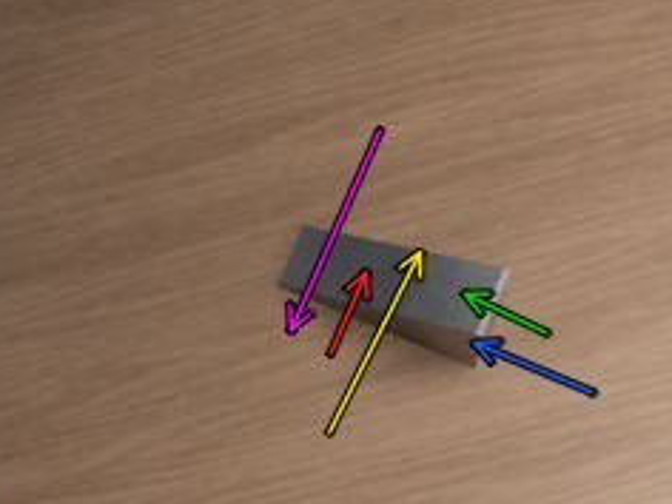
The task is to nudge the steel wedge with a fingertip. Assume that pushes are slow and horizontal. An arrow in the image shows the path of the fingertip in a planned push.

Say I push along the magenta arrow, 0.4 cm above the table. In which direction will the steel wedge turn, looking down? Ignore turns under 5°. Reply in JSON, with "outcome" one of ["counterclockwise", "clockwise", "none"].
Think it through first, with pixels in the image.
The push goes from (380, 130) to (291, 329).
In the image, it goes mostly down.
The center of mass is at (417, 297). Projected to the push's height, it's at (418, 306).
The push's line passes left of the center of mass.
Pushing down, left of the center of mass, turns it counterclockwise.
Answer: {"outcome": "counterclockwise"}
